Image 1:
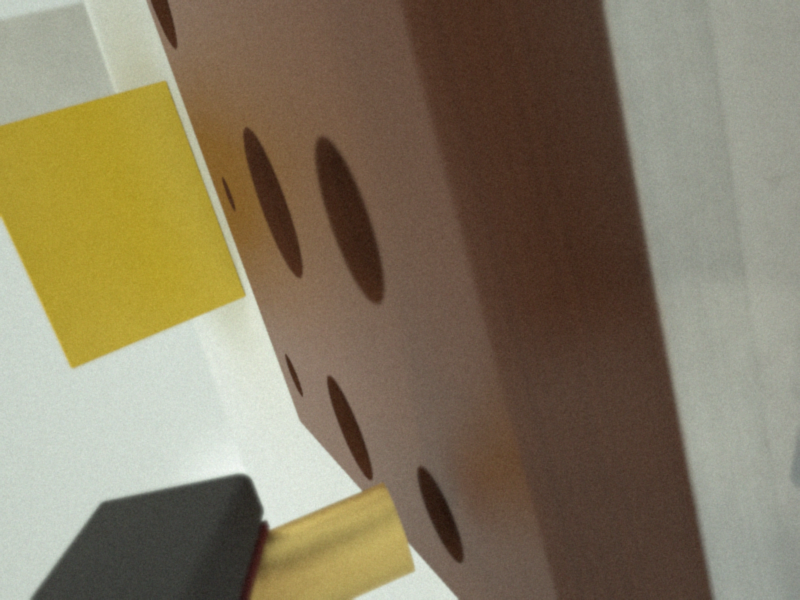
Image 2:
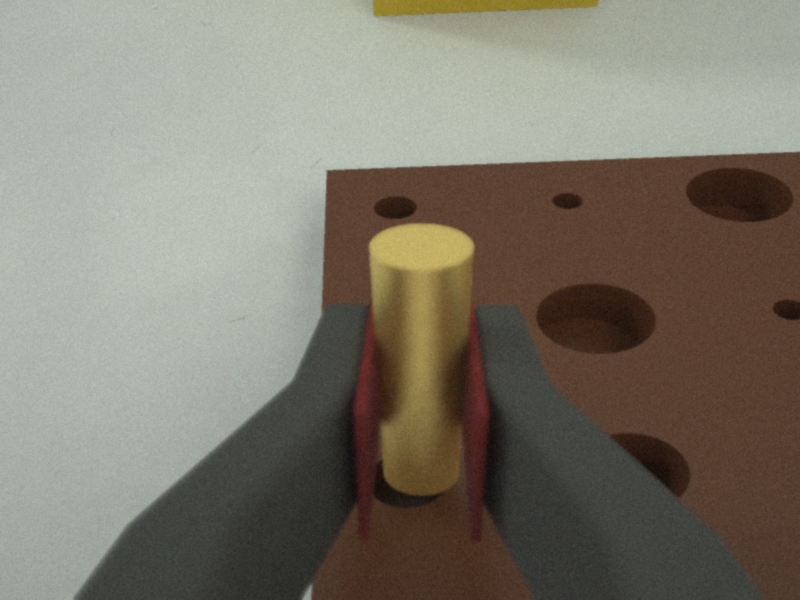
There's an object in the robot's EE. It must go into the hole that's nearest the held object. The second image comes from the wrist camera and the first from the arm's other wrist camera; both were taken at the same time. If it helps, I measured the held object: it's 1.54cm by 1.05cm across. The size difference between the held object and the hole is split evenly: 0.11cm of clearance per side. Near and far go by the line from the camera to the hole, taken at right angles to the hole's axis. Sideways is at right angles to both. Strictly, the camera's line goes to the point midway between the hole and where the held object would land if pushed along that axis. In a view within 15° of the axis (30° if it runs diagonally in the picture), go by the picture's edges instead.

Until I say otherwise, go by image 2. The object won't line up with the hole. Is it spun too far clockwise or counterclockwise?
It's spun 4° too far clockwise.

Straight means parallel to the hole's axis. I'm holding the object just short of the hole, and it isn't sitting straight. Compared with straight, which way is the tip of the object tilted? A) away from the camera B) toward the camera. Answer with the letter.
B

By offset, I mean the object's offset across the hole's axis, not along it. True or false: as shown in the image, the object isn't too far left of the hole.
True

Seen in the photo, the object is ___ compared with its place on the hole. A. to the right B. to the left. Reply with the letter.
A

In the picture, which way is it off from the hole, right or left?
right

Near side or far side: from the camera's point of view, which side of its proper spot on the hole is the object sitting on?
Near side

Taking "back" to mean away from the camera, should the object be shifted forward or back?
back
